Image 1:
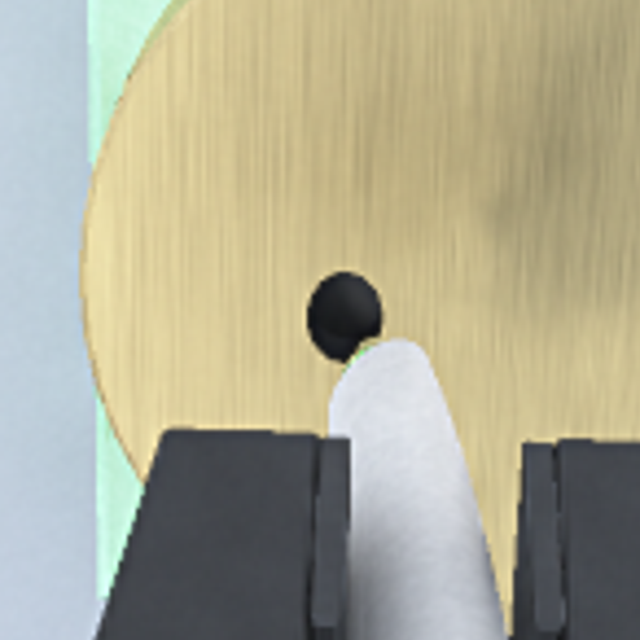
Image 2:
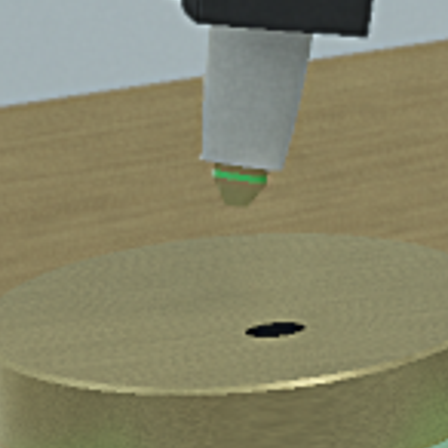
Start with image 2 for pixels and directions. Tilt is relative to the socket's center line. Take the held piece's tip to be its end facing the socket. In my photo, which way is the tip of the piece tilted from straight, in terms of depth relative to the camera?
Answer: Toward the camera

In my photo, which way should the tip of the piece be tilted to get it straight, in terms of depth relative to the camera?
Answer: Away from the camera

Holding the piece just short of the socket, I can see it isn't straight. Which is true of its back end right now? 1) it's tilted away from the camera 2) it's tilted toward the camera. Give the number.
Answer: 1

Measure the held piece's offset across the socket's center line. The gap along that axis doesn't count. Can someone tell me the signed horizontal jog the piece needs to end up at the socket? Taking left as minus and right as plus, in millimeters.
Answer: +4.1 mm

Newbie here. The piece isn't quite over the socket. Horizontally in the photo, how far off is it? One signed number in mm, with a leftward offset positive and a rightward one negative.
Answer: +4.1 mm

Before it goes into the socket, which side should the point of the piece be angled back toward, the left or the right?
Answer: It should be angled back toward the right.

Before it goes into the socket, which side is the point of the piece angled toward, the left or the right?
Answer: It's angled toward the left.

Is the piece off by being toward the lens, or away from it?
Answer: Away from the lens, 1.6 mm.

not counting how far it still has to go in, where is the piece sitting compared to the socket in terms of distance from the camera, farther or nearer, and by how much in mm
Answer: farther, 1.6 mm
